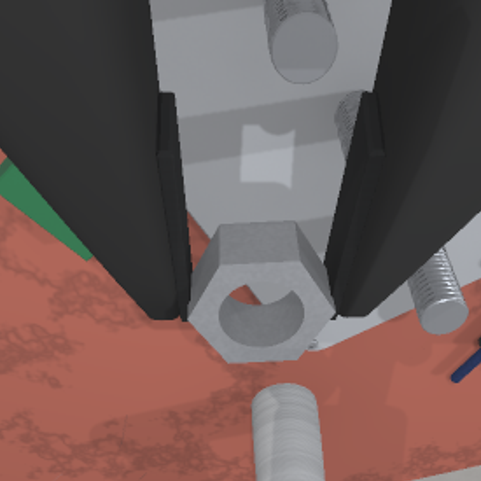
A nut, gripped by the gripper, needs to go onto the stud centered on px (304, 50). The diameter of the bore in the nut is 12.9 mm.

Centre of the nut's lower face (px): (258, 273)
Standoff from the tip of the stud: 36 mm
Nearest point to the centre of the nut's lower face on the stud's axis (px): (326, 154)
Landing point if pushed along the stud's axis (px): (251, 160)
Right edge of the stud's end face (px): (337, 44)
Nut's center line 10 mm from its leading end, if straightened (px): (261, 315)
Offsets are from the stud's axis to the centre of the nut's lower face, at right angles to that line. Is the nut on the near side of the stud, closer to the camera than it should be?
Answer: No
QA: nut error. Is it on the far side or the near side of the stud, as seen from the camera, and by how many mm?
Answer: Far side, 18 mm
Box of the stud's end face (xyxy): [270, 13, 337, 85]
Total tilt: 0°
